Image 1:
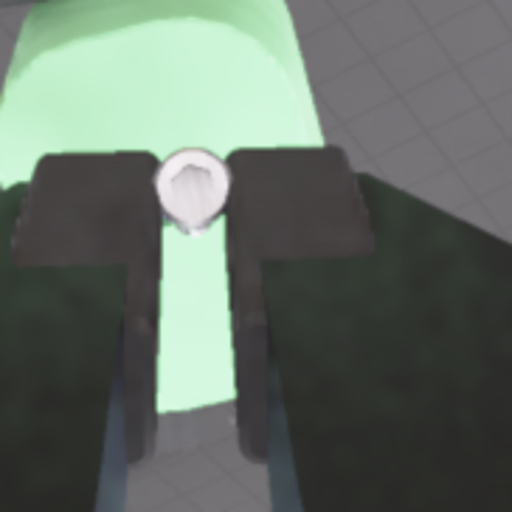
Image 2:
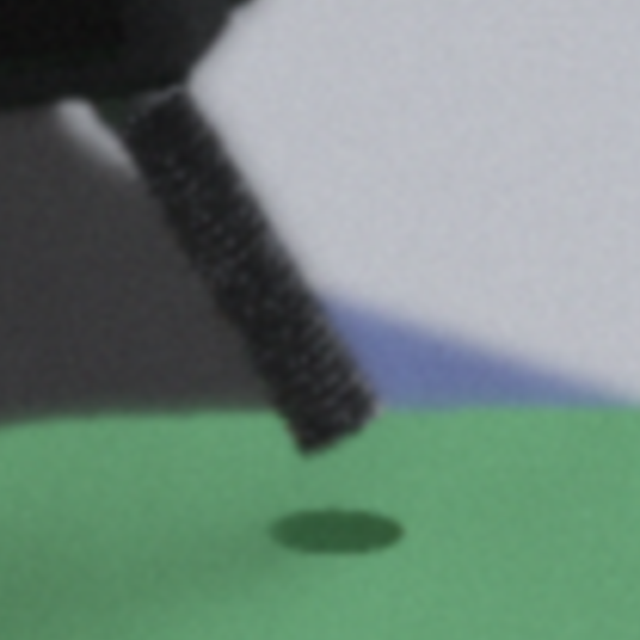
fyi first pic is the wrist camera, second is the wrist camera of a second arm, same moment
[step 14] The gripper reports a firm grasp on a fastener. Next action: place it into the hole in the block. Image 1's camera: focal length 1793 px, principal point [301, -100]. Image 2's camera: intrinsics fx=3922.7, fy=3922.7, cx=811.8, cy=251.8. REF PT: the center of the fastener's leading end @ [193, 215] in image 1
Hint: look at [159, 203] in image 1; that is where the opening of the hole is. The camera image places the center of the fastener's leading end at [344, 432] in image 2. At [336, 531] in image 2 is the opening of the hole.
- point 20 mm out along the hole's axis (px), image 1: [145, 357]
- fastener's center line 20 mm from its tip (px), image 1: [192, 187]
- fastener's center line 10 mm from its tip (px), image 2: [162, 129]
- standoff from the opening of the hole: 2 mm
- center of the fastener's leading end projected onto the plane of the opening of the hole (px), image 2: [343, 503]
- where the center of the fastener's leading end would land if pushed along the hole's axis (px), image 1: [193, 201]
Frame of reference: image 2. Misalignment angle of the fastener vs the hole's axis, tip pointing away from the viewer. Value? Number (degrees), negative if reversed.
-6
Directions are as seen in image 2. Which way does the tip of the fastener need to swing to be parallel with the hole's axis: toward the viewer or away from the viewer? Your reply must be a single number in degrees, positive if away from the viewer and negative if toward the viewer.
6
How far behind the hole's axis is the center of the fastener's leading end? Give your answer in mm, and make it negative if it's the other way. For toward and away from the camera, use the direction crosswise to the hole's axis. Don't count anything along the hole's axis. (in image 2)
2
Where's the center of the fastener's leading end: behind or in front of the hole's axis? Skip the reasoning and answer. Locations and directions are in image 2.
behind
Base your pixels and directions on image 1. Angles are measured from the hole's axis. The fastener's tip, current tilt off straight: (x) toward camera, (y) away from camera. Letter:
y
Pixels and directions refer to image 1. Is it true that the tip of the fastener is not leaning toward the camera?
Yes
